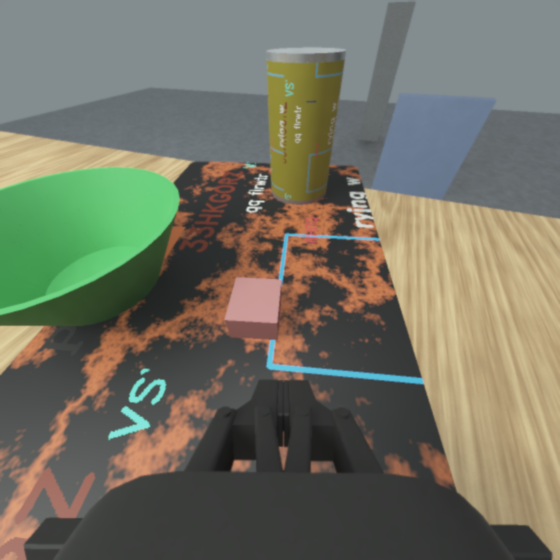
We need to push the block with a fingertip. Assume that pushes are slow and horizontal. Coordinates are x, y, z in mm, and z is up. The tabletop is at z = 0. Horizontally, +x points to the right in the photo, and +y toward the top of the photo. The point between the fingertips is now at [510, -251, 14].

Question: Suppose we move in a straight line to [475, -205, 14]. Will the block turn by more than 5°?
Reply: Yes.

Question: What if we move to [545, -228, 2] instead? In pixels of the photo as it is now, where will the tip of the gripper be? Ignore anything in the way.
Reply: [341, 358]

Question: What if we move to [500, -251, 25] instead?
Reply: [261, 386]
